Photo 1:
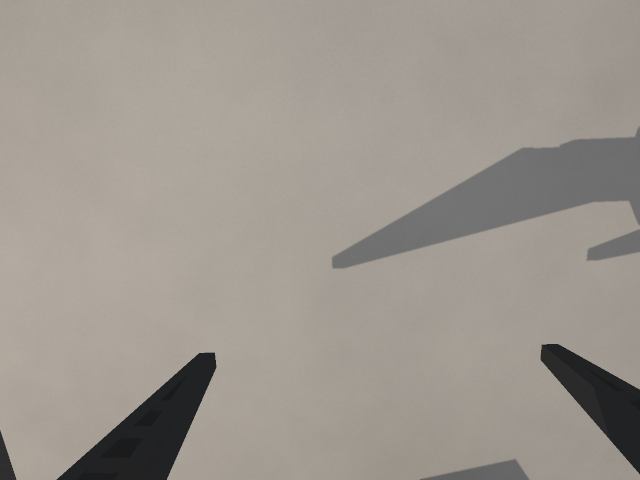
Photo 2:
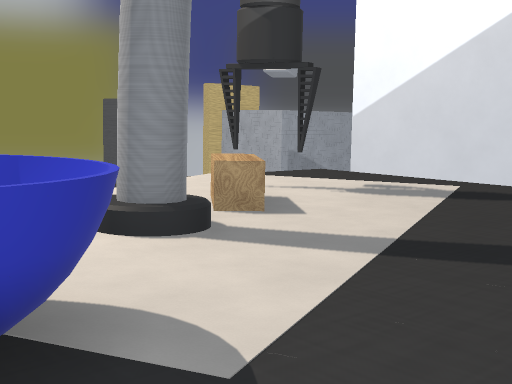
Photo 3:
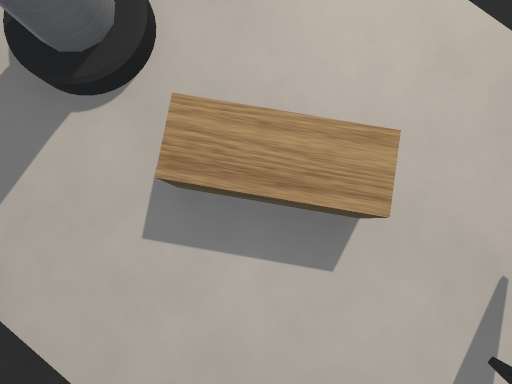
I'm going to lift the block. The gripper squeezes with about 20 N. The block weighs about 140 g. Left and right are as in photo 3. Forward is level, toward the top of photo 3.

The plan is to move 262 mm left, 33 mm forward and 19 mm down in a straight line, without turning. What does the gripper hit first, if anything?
The block
